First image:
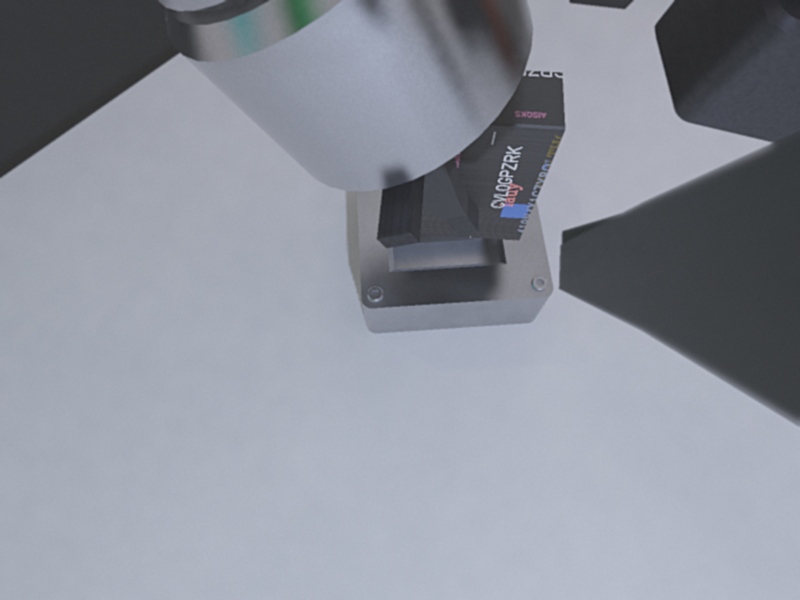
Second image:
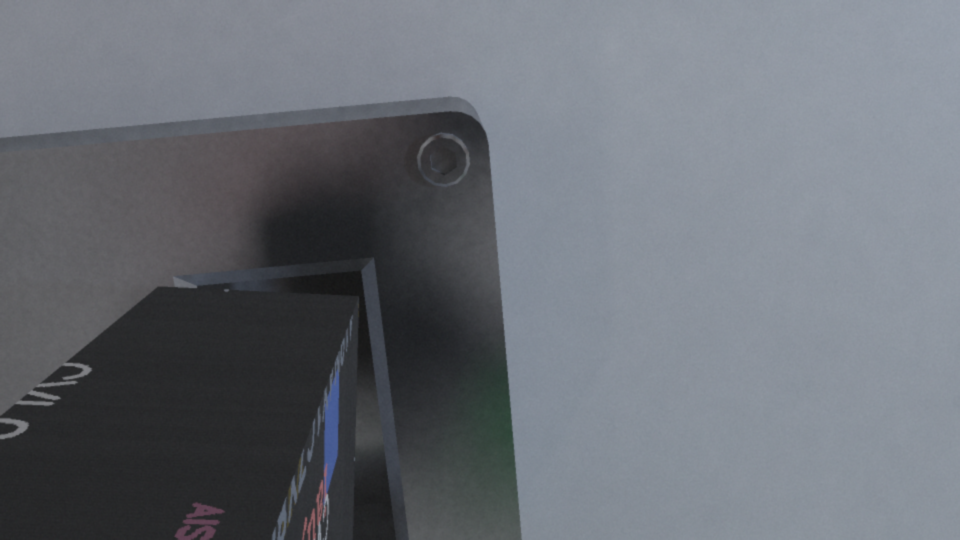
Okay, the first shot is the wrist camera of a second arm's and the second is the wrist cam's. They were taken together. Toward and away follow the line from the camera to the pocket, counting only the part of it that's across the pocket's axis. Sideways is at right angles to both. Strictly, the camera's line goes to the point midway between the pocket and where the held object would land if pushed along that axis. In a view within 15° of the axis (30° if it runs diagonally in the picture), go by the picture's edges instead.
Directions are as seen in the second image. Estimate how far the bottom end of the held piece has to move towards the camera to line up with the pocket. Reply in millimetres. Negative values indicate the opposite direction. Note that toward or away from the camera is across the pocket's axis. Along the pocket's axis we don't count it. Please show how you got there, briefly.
The second image: leading end at (261, 479), pocket at (300, 440)
The first image: leading end at (462, 214), pocket at (445, 240)
Let g be the gap along the axis, d the offset away from the second image's camera, and s the offset to the right in the second image
s ≈ -2.6 mm
In the second image it looks 5.0 mm out along the axis: 0.47 g + 0.88 d + 0.02 s = 5.0
In the first image it looks 5.0 mm across the axis (right is positive): -0.97 d - 0.26 s = 5.0
Solving: g = 19.1 mm, d = -4.5 mm
Final answer: -4.5
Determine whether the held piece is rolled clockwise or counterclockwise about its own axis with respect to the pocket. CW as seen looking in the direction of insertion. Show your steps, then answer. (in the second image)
Across its leading end, its midline runs from (173, 475) to (349, 482)
Matched to the pocket, that would run from (174, 487) to (348, 470)
So it's rolled about 9° clockwise
Final answer: Clockwise
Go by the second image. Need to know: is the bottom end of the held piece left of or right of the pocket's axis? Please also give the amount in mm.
2.6 mm left
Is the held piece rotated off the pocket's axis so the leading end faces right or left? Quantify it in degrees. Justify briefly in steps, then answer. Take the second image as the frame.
Leading end at (261, 479)
10 mm back along its center line: (238, 531)
If it were straight, that would be at (238, 531)
The difference has a component of 0.1 px left
At about 10.71 px/mm, that's 0.1 / 10.71 = 0.0 mm
Its rear end leans asin(0.0 / 10) = 0° that way
Final answer: 0°
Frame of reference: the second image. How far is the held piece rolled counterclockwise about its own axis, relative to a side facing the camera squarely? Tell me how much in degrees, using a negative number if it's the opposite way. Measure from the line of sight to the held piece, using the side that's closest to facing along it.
21
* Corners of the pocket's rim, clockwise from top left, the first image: (391, 222), (494, 215), (501, 260), (394, 267)
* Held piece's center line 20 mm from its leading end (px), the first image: (468, 182)
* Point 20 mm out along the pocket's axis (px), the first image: (449, 214)
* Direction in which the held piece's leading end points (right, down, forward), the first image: [0.01, 0.38, 0.92]
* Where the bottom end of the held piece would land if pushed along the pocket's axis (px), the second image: (294, 404)
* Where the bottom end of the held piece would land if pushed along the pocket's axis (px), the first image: (457, 239)
